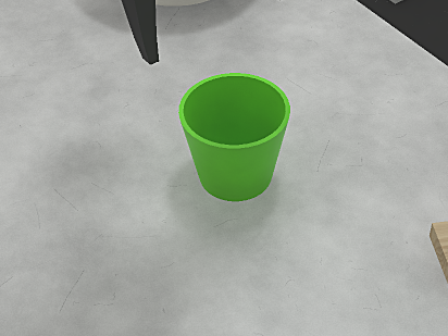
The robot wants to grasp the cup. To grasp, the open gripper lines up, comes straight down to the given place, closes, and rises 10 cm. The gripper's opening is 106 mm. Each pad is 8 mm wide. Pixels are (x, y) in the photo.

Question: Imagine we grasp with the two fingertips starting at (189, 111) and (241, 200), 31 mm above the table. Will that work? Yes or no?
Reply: Yes
